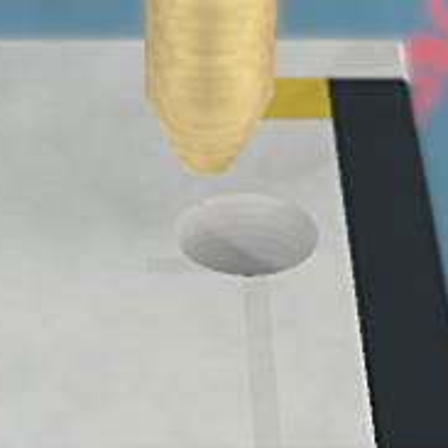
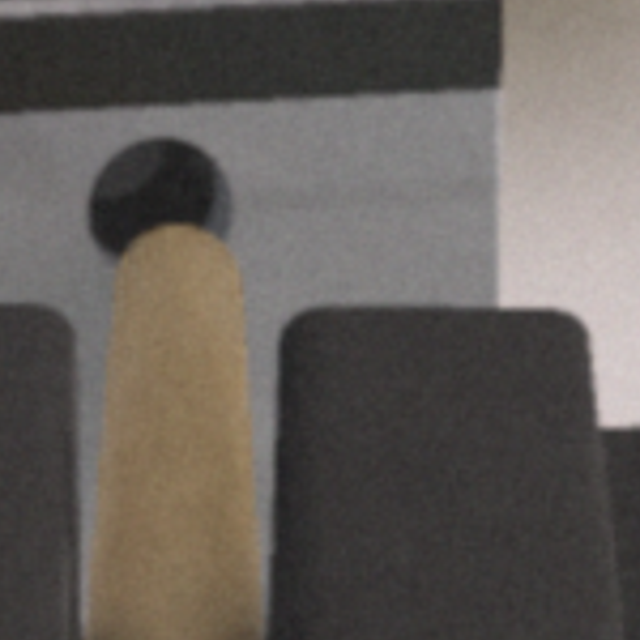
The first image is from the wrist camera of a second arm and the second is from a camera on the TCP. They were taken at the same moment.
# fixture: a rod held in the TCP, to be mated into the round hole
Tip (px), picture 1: [206, 165]
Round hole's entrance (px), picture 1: [246, 233]
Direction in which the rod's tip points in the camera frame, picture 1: [0.00, 0.80, 0.60]
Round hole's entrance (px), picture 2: [160, 211]
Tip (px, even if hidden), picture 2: [178, 272]
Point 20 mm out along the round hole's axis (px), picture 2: [255, 339]
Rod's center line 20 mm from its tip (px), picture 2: [176, 415]
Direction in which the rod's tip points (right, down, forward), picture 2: [0.02, -0.39, 0.92]
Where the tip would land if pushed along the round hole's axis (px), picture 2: [165, 254]
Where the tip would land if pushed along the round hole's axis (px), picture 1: [203, 235]

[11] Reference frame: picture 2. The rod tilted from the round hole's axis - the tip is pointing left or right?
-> Right

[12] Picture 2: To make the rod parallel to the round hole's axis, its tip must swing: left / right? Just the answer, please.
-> Left

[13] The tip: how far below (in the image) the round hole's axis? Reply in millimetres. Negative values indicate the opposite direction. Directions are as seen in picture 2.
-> 2

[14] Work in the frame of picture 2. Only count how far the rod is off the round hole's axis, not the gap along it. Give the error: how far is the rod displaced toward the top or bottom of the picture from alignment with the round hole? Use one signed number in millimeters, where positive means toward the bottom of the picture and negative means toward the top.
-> +2 mm

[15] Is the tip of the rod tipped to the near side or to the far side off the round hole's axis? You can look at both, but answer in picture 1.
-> Near side

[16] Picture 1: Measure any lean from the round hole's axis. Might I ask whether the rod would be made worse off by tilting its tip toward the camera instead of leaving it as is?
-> Yes
